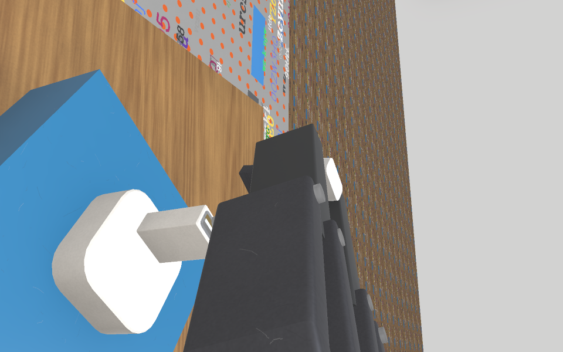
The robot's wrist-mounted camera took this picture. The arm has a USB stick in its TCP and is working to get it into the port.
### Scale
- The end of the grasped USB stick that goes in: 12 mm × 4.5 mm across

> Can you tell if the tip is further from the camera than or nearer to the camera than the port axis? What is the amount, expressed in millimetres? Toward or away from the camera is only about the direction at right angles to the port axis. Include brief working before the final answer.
Tip at [246, 181], port at [212, 231]
Gap along the axis ≈ 7.3 mm
Pushed straight in, it lands at [229, 184]
Its miss has a component of 22.8 px further from the camera
Scale that way ≈ 1.48 px/mm
Offset = 22.8 / 1.48 = 15.4 mm
So: 15.4 mm further
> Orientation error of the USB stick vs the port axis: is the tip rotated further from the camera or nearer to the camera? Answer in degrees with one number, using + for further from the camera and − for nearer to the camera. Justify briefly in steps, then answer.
Tip at [246, 181]
30 mm back along its center line: [322, 179]
If it were straight, that would be at [323, 169]
The difference has a component of 2.2 px nearer to the camera
At about 1.02 px/mm, that's 2.2 / 1.02 = 2.2 mm
Its rear end leans asin(2.2 / 30) = 4° that way, so its tip points further from the camera
So: 4
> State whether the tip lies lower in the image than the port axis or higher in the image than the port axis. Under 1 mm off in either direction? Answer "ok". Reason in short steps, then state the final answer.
Tip at [246, 181], port at [212, 231]
Gap along the axis ≈ 7.3 mm
Pushed straight in, it lands at [229, 184]
Its miss has a component of 44.0 px toward the top of the picture
Scale that way ≈ 2.82 px/mm
Offset = 44.0 / 2.82 = 15.6 mm
So: Higher
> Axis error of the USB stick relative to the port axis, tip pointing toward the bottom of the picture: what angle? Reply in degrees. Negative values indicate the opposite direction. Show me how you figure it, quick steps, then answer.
Tip at [246, 181]
30 mm back along its center line: [322, 179]
If it were straight, that would be at [323, 169]
The difference has a component of 10.4 px toward the bottom of the picture
At about 2.96 px/mm, that's 10.4 / 2.96 = 3.5 mm
Its rear end leans asin(3.5 / 30) = 7° that way, so its tip points toward the top of the picture
So: -7
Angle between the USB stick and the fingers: 68 degrees
